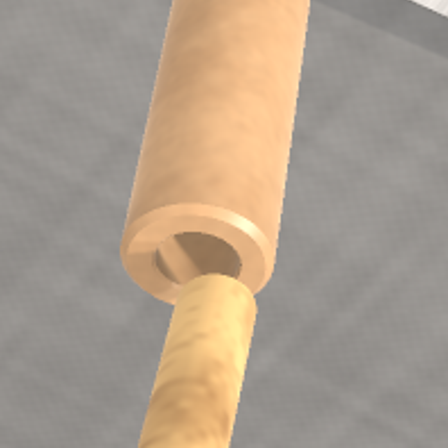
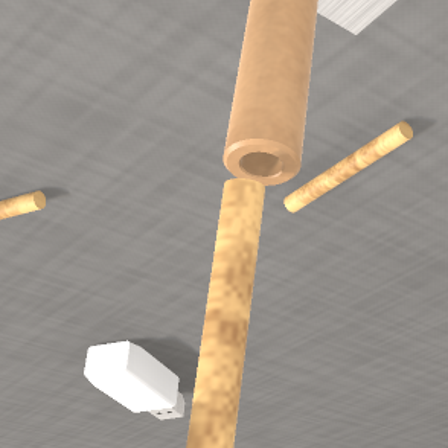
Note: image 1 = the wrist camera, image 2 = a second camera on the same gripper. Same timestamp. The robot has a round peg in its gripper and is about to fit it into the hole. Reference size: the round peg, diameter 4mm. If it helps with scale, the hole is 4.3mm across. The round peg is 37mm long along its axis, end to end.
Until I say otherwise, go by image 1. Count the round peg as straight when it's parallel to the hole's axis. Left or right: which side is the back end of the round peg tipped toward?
Left
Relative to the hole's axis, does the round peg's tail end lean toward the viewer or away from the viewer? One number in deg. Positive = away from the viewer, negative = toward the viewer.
-13
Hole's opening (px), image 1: [196, 263]
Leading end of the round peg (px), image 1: [216, 307]
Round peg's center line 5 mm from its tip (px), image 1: [200, 372]
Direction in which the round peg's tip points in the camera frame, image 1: [0.00, -0.39, 0.92]
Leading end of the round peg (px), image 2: [244, 186]
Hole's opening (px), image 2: [261, 165]
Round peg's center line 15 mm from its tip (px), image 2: [224, 339]
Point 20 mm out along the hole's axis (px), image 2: [235, 352]
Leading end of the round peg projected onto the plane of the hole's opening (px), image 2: [248, 163]
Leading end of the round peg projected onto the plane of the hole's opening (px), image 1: [223, 264]
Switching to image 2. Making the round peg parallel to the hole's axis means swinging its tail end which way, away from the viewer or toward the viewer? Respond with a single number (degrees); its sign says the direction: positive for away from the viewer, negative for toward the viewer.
-13
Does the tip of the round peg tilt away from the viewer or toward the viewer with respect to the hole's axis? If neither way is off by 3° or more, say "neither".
Toward
